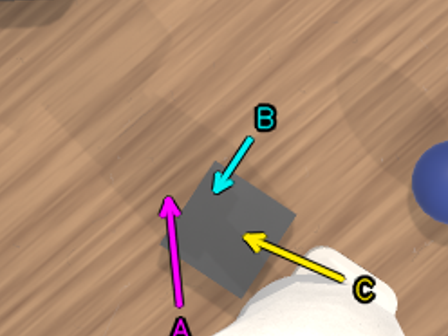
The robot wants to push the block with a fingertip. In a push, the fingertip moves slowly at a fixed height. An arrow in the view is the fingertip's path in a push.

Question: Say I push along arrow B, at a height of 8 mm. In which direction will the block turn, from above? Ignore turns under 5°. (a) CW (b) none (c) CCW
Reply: c
